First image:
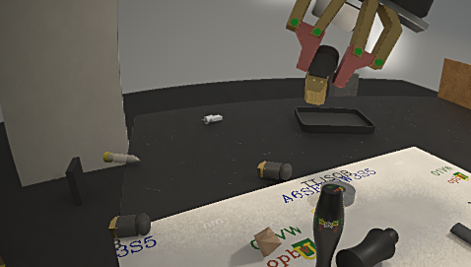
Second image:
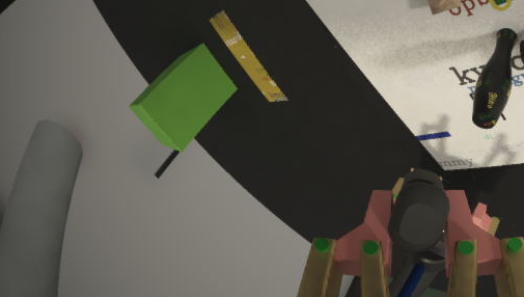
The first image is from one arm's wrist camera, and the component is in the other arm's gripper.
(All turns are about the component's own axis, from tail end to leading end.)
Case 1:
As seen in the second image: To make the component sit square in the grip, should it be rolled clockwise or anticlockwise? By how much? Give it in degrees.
17 degrees anticlockwise
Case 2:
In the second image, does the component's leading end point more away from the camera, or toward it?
Away
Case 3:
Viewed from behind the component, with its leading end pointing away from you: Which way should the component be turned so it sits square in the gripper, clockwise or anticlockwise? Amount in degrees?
17 degrees anticlockwise
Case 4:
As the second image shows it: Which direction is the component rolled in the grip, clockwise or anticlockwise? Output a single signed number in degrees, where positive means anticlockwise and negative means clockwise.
-17
